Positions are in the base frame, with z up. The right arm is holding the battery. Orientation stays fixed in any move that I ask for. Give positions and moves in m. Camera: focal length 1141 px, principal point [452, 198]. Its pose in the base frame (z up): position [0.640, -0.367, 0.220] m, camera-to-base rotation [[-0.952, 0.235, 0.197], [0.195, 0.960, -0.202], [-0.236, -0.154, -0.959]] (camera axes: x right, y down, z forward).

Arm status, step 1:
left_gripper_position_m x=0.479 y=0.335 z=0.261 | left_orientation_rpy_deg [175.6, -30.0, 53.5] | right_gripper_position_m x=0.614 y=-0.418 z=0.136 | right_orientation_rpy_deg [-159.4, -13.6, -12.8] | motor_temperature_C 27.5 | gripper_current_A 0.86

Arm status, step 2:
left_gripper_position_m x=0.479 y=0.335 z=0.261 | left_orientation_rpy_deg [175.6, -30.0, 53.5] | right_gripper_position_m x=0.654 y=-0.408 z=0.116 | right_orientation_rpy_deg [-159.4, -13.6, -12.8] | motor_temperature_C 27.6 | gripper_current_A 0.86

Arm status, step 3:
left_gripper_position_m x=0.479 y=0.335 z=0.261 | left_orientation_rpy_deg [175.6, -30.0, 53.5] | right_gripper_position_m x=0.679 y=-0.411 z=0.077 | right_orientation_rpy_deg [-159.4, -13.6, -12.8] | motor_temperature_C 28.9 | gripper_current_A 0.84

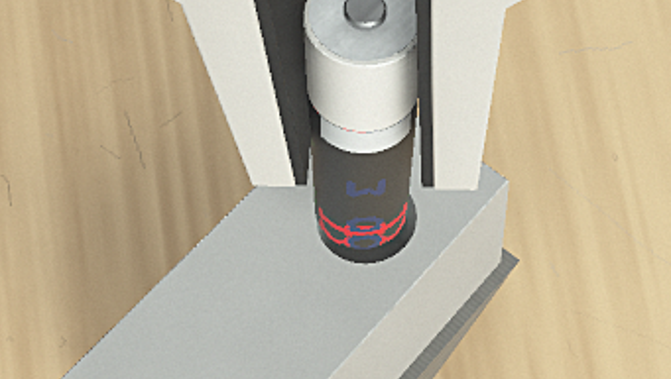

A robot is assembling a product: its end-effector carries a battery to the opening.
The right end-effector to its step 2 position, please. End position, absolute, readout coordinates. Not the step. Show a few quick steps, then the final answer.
Now at x=0.679 y=-0.411 z=0.077
Move by x=-0.025 y=0.003 z=0.039
x: 0.679 - 0.025 = 0.654
y: -0.411 + 0.003 = -0.408
z: 0.077 + 0.039 = 0.116
=> x=0.654 y=-0.408 z=0.116
